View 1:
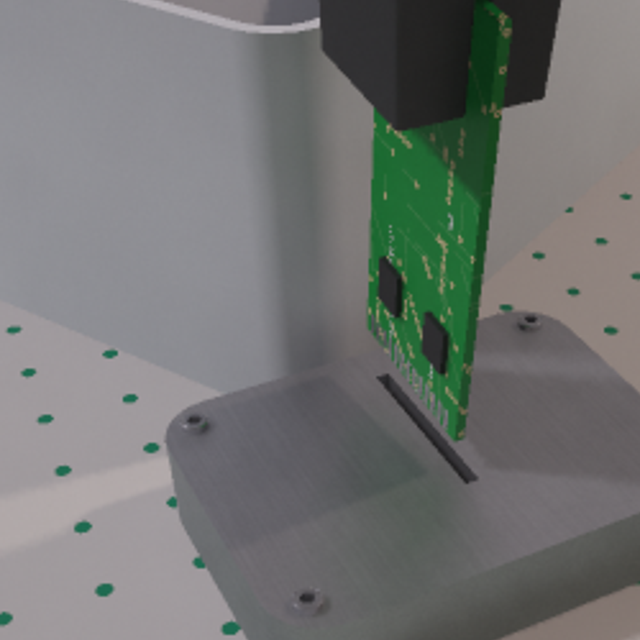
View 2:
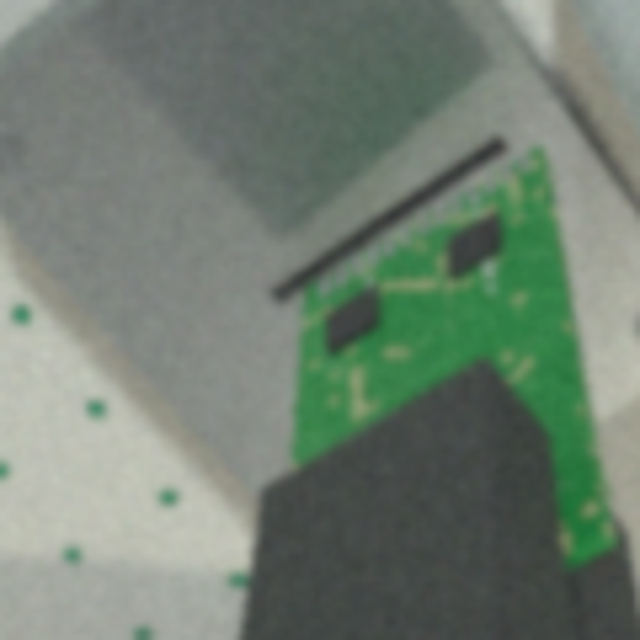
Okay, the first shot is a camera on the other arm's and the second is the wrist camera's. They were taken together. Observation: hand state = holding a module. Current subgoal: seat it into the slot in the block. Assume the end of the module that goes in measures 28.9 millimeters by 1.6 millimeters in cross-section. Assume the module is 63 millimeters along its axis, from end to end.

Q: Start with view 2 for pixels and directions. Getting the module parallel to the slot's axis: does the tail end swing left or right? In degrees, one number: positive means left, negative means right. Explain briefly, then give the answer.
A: Leading end at (423, 222)
20 mm back along its center line: (426, 325)
If it were straight, that would be at (442, 312)
The difference has a component of 17.6 px left
At about 10.99 px/mm, that's 17.6 / 10.99 = 1.6 mm
Its tail end leans asin(1.6 / 20) = 5° that way, so its leading end points right
Answer: -5

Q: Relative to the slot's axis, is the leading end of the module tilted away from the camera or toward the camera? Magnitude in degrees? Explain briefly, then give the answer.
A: Leading end at (423, 222)
20 mm back along its center line: (426, 325)
If it were straight, that would be at (442, 312)
The difference has a component of 9.8 px away from the camera
At about 9.76 px/mm, that's 9.8 / 9.76 = 1.0 mm
Its tail end leans asin(1.0 / 20) = 3° that way, so its leading end points toward the camera
Answer: 3 degrees toward

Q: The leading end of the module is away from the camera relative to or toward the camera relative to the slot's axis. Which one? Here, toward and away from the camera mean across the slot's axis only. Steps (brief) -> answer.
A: View 2: leading end at (423, 222), slot at (387, 221)
View 1: leading end at (413, 381), slot at (425, 425)
Let g be the gap along the axis, d the offset away from view 2's camera, and s the offset to the right in view 2
s ≈ 3.6 mm
In view 2 it looks 0.8 mm out along the axis: 0.41 g + 0.91 d - 0.02 s = 0.8
In view 1 it looks 6.7 mm out along the axis: 0.78 g + 0.03 d + 0.62 s = 6.7
Solving: g = 5.8 mm, d = -1.7 mm
Answer: toward

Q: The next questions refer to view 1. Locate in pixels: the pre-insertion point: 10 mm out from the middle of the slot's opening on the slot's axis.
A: (425, 372)

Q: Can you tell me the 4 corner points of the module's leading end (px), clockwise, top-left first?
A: (367, 328), (376, 325), (463, 440), (454, 443)

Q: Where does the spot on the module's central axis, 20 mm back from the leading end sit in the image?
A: (421, 273)

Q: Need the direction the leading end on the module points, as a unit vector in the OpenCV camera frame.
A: [-0.07, 0.67, 0.74]

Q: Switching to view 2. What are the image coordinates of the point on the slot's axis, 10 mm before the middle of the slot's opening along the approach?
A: (394, 262)

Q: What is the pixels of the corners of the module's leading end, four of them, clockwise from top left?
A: (303, 289), (540, 142), (548, 154), (312, 300)

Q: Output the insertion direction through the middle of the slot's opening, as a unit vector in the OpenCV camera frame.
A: [-0.24, -0.51, 0.83]

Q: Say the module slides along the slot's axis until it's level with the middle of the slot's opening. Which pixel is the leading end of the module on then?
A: (418, 200)

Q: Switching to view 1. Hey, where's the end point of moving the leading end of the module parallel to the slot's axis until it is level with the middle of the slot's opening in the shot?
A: (413, 411)

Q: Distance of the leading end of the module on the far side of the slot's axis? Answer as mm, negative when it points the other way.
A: 3.5
